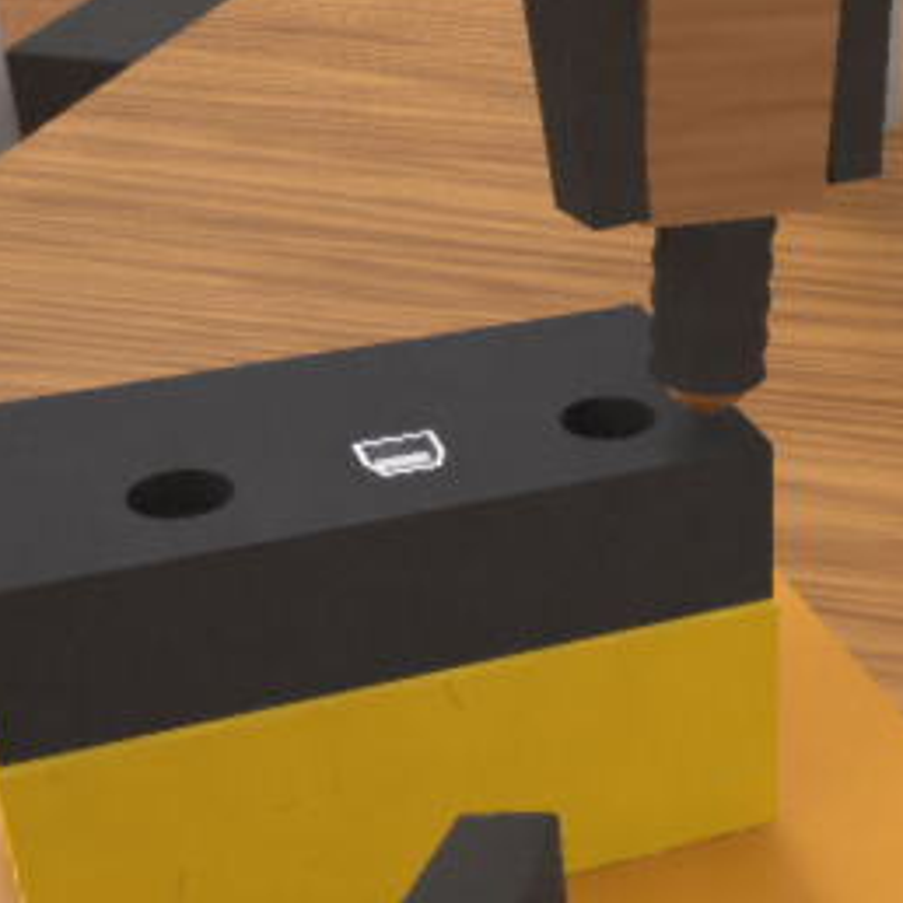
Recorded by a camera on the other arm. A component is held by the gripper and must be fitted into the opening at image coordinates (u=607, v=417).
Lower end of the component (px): (705, 407)
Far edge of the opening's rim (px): (608, 396)
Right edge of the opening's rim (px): (656, 417)
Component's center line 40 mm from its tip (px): (721, 92)
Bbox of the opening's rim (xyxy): [558, 396, 656, 440]
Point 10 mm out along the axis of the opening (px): (604, 343)
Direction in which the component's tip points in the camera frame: [-0.11, 0.80, 0.60]
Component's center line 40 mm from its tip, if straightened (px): (700, 86)
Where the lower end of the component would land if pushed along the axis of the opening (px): (705, 417)

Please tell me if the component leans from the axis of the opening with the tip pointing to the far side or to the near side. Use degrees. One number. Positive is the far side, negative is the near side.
+2

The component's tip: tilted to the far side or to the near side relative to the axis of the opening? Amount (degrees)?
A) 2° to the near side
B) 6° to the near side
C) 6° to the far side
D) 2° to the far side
D

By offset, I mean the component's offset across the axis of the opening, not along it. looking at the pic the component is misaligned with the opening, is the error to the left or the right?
to the right

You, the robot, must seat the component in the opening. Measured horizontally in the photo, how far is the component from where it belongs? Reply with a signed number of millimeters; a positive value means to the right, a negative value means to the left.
+12 mm
